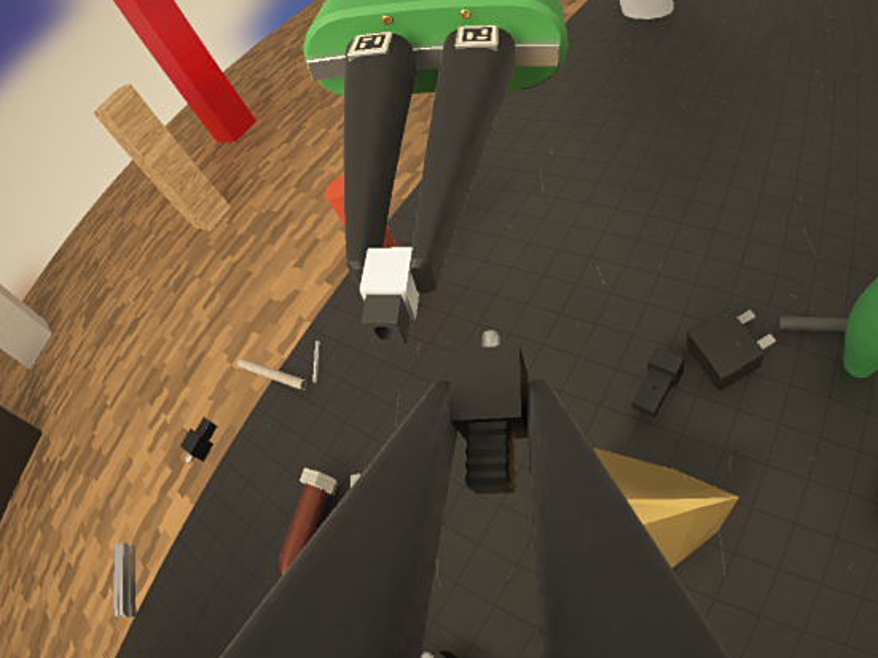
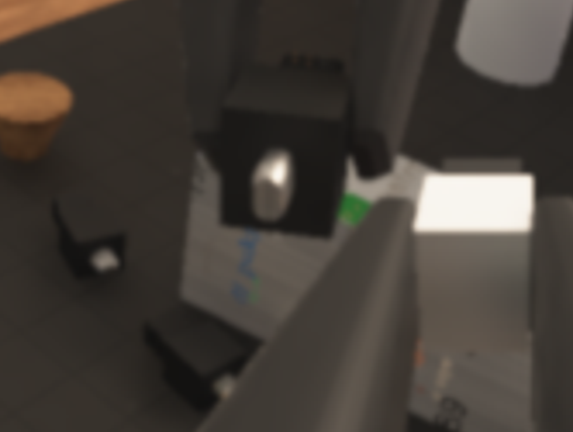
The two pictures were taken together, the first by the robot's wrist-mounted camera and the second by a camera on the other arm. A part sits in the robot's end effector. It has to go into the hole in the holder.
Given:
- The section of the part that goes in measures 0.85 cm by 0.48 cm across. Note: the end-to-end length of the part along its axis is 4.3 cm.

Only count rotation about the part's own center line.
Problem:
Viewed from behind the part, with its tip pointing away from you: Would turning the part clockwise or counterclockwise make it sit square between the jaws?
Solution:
clockwise
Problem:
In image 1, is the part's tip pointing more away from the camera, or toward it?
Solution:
away
